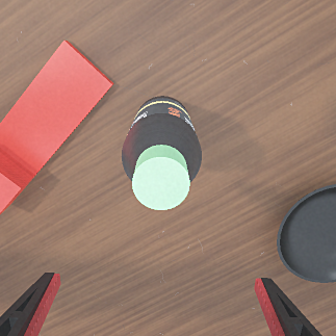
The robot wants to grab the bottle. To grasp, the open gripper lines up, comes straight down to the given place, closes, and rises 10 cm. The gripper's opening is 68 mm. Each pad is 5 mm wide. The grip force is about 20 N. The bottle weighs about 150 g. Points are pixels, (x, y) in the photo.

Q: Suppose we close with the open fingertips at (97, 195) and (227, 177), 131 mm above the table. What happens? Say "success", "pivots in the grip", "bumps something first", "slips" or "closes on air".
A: success
